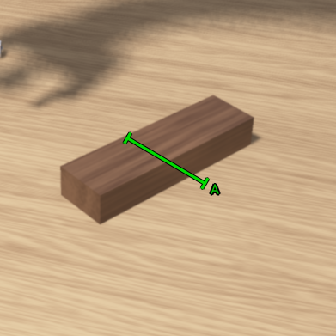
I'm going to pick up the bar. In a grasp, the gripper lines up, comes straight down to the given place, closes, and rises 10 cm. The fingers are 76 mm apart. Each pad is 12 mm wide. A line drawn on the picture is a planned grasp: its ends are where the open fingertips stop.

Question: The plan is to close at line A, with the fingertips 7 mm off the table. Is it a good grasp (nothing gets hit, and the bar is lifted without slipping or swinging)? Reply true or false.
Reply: true
